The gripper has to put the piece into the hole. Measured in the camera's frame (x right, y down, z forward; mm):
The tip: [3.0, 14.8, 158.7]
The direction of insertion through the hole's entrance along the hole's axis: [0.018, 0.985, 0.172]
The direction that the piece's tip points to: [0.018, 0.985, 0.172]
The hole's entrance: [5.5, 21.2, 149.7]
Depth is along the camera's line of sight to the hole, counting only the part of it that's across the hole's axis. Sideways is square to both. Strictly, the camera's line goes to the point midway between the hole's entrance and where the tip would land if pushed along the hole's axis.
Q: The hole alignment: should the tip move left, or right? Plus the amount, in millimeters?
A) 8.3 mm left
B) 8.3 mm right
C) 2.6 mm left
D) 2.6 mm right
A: D
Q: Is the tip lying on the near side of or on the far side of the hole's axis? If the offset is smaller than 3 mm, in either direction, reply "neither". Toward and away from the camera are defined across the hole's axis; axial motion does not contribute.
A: Far side
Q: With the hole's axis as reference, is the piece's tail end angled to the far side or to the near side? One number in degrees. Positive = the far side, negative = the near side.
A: 0.0
